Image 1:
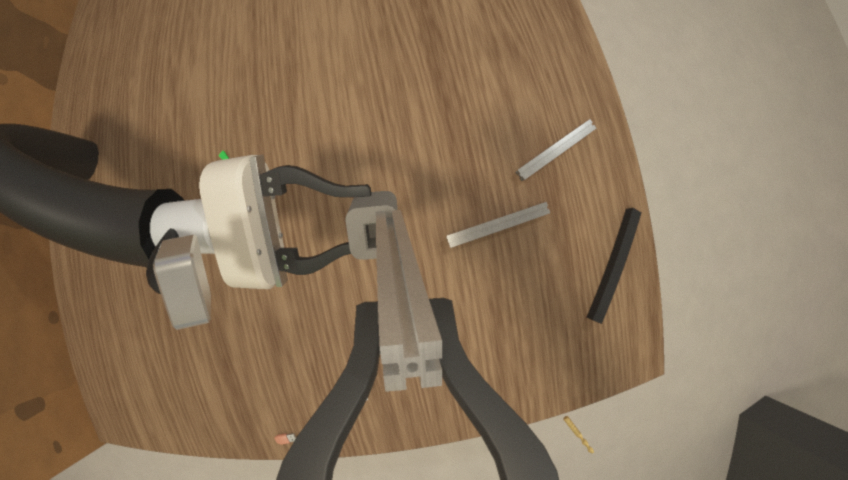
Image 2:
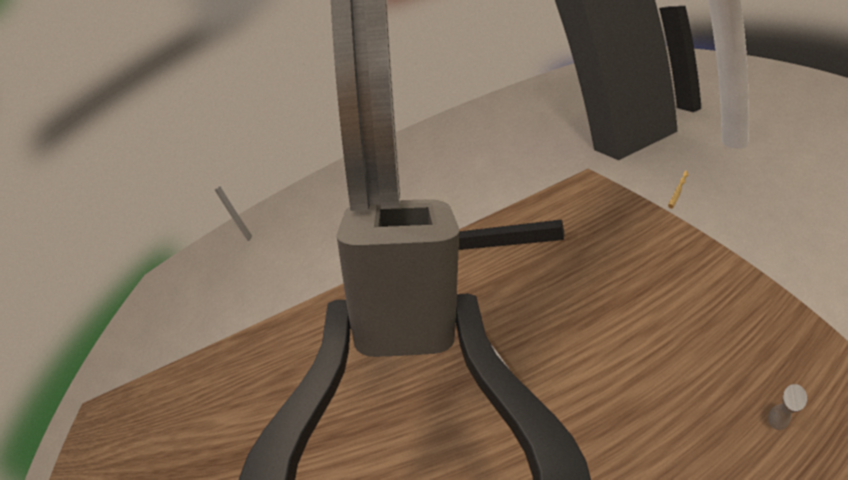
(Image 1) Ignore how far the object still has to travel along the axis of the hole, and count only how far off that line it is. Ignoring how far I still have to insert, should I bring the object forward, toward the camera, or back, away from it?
I should bring it back.
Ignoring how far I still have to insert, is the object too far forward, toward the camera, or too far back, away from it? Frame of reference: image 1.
It's too far forward.
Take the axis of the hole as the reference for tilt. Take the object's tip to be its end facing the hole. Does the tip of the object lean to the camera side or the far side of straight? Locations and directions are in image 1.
It leans to the far side, by 3°.
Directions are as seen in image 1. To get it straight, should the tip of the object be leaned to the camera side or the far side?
Lean it 3° to the camera side.
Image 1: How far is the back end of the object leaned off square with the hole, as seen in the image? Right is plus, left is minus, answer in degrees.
2°
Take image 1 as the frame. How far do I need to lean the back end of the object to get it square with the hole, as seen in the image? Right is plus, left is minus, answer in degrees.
-2°
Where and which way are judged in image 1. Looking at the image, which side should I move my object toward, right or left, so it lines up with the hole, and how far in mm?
Left, 5.5 mm
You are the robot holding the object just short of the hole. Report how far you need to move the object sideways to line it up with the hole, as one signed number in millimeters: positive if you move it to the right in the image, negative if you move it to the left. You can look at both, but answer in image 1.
-5.5 mm
